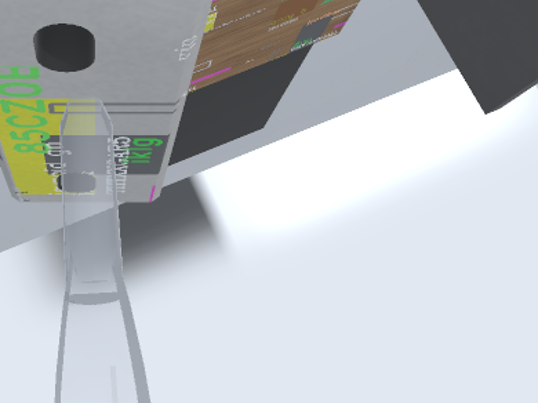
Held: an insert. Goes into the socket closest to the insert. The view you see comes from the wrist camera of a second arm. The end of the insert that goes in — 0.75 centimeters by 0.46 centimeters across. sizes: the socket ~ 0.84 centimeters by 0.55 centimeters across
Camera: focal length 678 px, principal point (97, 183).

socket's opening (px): (64, 49)
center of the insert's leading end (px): (84, 109)
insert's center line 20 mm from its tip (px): (96, 329)
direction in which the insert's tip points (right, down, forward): [-0.06, -0.91, 0.40]
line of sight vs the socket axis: 59 degrees
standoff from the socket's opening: 5 mm
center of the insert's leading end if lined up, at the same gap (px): (63, 99)
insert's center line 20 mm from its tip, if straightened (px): (82, 333)
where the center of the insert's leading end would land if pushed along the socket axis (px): (84, 60)

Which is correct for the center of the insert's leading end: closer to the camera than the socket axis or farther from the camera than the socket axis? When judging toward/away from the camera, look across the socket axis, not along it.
farther

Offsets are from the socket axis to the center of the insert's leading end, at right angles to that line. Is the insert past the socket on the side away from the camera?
Yes

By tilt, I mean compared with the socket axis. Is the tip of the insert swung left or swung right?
It's swung left.

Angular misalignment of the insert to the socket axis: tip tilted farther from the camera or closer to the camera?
farther

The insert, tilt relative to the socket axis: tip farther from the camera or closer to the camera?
farther
